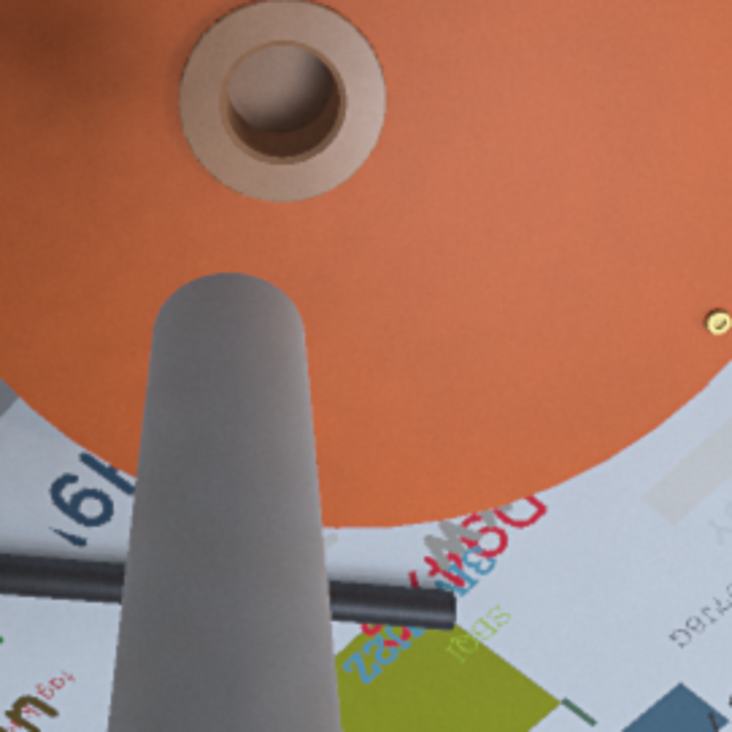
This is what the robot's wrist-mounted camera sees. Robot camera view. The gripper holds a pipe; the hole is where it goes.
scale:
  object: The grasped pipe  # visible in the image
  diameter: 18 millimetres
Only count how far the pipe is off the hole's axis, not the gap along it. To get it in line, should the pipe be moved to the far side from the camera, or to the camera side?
To the camera side, 11.7 mm.
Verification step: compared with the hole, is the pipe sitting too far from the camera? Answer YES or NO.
YES
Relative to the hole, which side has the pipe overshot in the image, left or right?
Left
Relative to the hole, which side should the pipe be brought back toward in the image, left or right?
Right
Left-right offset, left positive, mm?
8.7 mm
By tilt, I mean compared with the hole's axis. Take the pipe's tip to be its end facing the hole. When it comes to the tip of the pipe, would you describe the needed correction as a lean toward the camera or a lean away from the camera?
Away
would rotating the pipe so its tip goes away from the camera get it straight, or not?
yes
